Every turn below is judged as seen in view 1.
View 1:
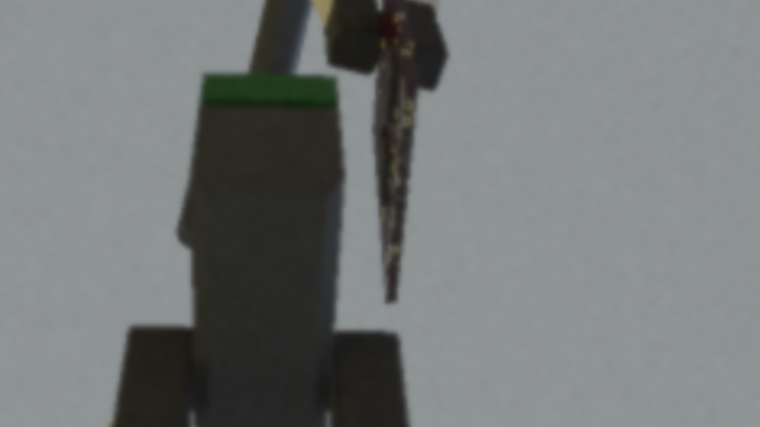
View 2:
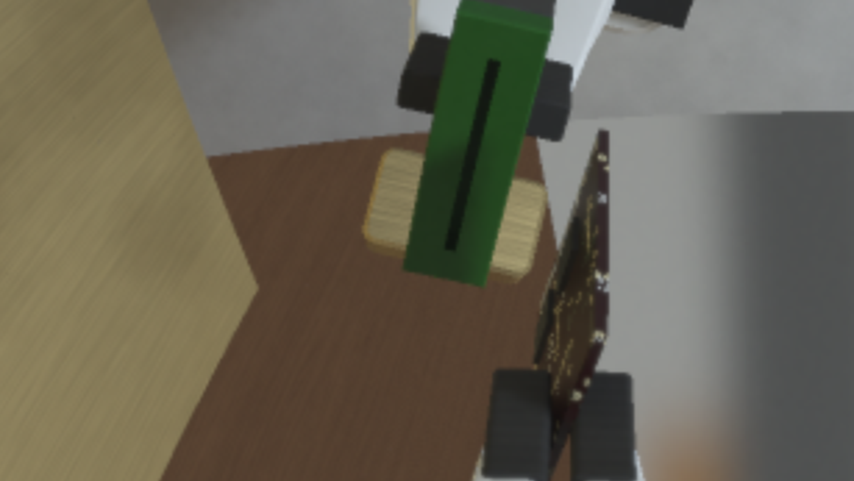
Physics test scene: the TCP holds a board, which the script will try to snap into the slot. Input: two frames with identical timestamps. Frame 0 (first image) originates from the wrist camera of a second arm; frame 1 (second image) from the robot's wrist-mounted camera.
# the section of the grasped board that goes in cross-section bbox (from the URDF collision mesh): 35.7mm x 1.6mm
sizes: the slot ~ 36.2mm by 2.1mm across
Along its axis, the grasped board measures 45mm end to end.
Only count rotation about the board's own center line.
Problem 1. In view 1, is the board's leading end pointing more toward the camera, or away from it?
Toward
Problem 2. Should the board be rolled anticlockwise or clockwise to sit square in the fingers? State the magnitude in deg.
Clockwise, 13°
